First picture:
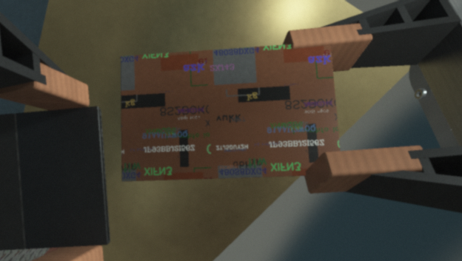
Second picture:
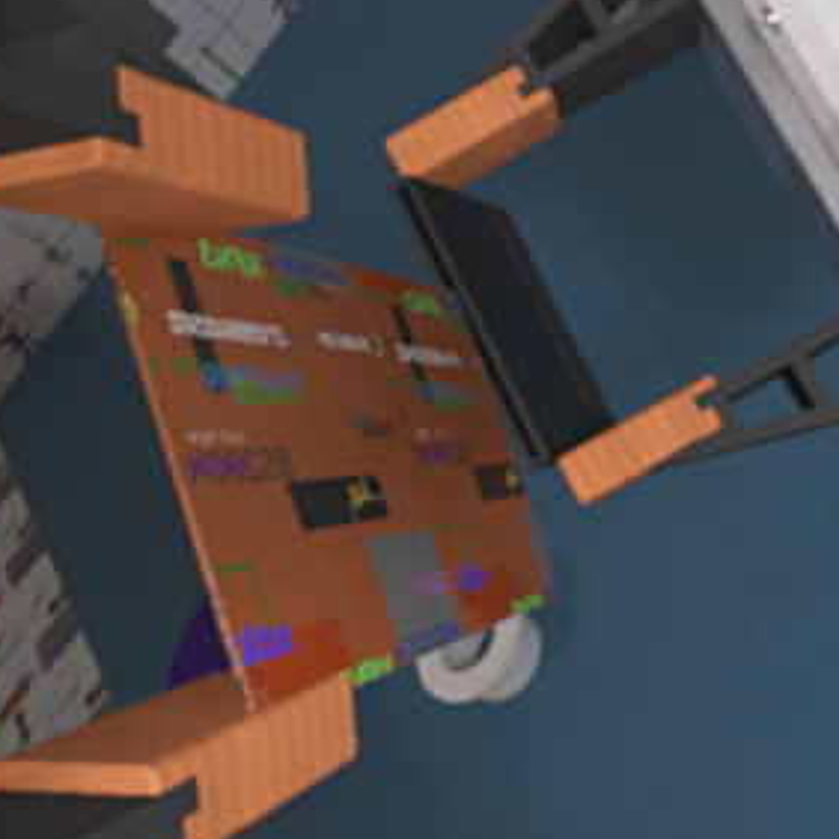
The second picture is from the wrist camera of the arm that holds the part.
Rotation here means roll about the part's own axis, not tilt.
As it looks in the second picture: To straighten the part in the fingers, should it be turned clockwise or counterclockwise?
clockwise
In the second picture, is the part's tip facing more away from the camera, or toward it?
away
